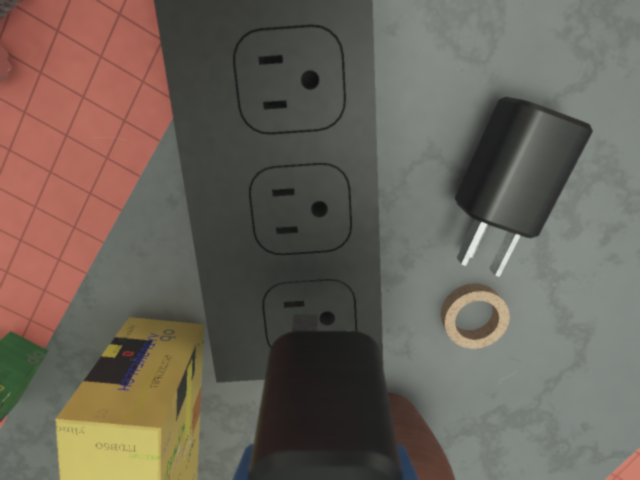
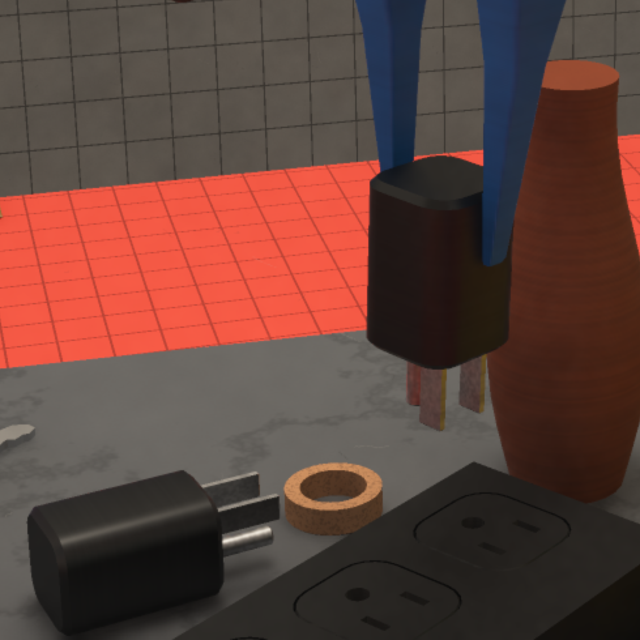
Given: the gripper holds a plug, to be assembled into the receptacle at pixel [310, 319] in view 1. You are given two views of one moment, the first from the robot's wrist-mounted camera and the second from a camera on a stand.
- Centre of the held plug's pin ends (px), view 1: (324,336)
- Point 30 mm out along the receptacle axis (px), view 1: (309,369)
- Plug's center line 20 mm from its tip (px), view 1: (325,383)
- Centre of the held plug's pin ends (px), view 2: (435,410)
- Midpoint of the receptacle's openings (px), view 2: (492,530)
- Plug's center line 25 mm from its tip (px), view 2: (438,308)
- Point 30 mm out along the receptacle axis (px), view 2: (491,414)
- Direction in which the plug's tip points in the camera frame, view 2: [-0.06, 0.94, 0.32]
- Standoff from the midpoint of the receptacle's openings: 34.9 mm
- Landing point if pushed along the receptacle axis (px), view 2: (437,547)
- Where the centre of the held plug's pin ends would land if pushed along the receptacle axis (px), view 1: (322,283)

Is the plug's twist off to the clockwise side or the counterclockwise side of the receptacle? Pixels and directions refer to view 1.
clockwise

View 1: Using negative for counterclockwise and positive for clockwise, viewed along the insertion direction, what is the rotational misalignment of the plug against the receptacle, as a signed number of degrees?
+3.5°

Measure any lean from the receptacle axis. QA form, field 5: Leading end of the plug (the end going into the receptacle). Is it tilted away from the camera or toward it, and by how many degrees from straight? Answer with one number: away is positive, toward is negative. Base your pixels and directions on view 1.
-2.3°

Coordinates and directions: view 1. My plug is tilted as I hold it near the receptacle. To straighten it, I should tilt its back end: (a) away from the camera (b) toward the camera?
b

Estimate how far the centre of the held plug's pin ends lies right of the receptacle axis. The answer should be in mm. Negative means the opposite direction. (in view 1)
4.4

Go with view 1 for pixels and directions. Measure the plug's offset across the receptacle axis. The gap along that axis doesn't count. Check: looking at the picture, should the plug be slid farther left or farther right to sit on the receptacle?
Farther left

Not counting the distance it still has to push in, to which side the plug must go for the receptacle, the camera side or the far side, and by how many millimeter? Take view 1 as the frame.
To the far side, 13.9 mm.

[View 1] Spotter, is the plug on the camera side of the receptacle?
Yes

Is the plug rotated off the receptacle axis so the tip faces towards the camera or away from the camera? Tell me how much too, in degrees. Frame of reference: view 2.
0.9 degrees towards
